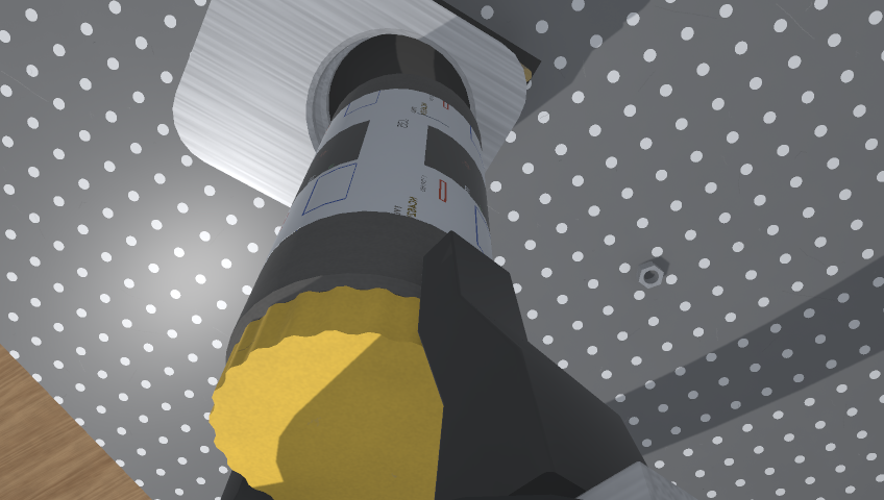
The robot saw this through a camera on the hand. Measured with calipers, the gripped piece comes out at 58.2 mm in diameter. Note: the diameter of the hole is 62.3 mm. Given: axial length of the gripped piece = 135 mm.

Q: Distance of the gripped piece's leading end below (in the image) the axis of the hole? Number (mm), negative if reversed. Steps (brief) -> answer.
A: Leading end at [405, 147], hole at [390, 119]
Gap along the axis ≈ 7.2 mm
Pushed straight in, it lands at [407, 143]
Its miss has a component of 24.5 px toward the bottom of the picture
Scale that way ≈ 2.57 px/mm
Offset = 24.5 / 2.57 = 9.5 mm
Answer: 9.5

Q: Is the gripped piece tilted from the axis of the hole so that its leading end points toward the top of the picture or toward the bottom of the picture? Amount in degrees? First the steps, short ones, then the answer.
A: Leading end at [405, 147]
50 mm back along its center line: [394, 213]
If it were straight, that would be at [389, 180]
The difference has a component of 34.0 px toward the bottom of the picture
At about 3.14 px/mm, that's 34.0 / 3.14 = 10.8 mm
Its rear end leans asin(10.8 / 50) = 12° that way, so its leading end points toward the top of the picture
Answer: Up, 12 deg

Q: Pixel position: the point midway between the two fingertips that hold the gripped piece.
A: [365, 358]

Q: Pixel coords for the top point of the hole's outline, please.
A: [388, 34]

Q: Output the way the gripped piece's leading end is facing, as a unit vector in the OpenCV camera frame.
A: [0.02, -0.56, 0.83]

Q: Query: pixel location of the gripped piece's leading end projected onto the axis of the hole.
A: [388, 122]
